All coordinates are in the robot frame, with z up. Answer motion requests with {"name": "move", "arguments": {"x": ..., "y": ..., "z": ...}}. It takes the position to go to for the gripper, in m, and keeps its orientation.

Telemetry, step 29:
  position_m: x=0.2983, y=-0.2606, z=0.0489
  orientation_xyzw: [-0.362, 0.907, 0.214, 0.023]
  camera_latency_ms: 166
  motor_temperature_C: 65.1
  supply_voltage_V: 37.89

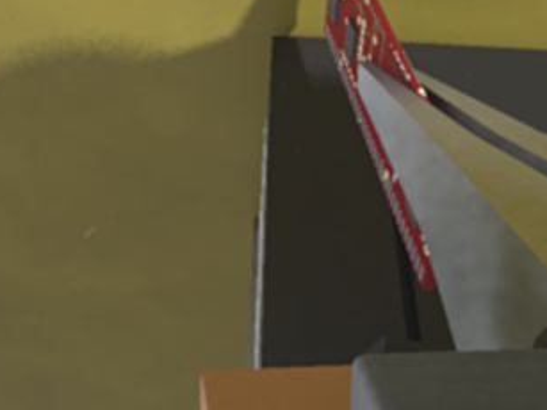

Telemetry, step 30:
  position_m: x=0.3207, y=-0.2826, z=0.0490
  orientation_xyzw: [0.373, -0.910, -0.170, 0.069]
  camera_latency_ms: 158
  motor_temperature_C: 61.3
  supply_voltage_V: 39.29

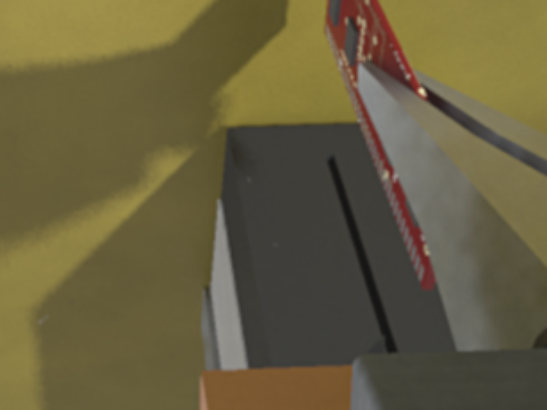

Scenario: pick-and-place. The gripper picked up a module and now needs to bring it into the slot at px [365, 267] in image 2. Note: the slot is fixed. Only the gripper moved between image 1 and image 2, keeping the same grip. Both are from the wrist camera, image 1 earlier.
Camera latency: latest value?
158 ms
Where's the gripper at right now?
x=0.3207, y=-0.2826, z=0.0490
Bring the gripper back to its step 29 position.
{"name": "move", "arguments": {"x": 0.2983, "y": -0.2606, "z": 0.0489}}
